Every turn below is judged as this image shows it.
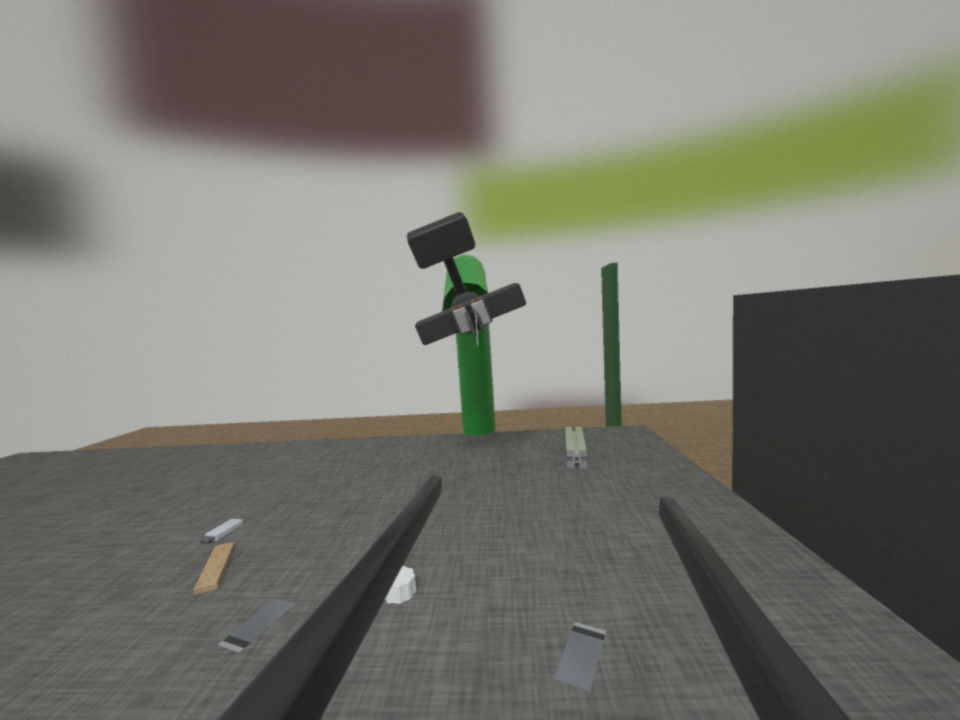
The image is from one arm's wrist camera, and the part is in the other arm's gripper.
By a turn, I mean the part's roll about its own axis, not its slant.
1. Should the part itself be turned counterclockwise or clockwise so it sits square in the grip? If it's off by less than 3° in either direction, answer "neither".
Counterclockwise
